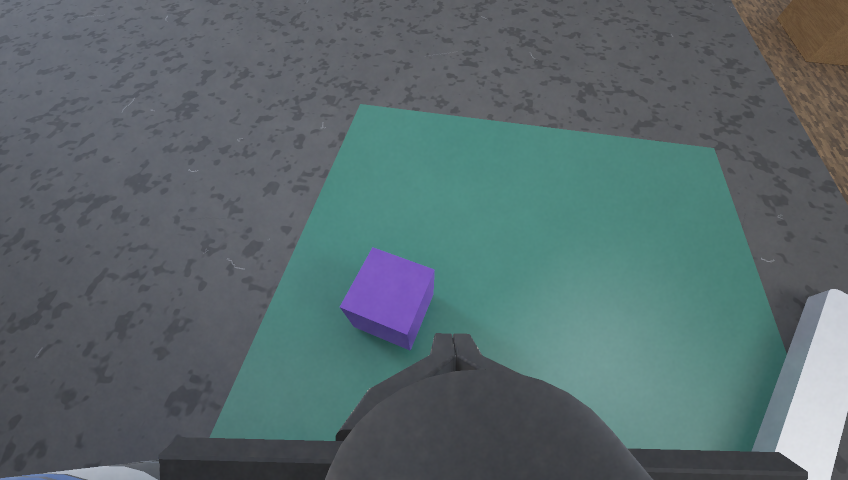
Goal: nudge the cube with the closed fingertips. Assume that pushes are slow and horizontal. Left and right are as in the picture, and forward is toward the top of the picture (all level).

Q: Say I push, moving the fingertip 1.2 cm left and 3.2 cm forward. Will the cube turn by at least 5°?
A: Yes

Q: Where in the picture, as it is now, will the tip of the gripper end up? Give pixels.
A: (422, 277)

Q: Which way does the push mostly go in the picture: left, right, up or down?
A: up

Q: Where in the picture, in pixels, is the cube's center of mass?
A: (391, 300)

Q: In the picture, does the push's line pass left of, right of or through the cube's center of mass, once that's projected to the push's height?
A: Right of it
